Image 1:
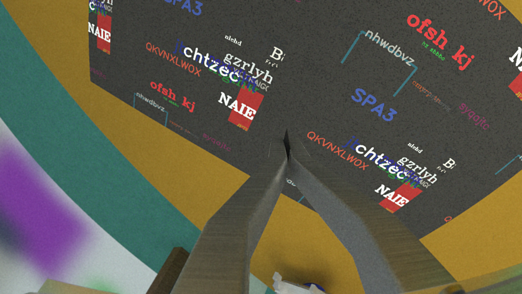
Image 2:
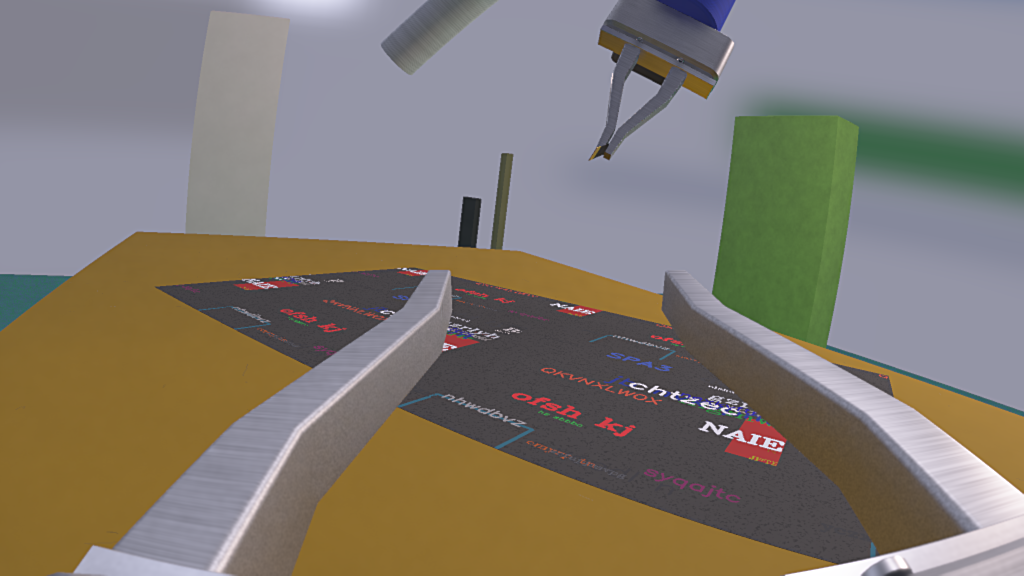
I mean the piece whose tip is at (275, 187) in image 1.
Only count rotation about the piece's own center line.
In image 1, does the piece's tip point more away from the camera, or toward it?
away
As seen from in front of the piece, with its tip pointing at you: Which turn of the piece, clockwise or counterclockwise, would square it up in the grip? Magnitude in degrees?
counterclockwise, 6°
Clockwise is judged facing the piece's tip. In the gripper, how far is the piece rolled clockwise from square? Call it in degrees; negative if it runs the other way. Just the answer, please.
6
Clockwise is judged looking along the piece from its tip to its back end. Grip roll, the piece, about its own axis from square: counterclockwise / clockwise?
clockwise
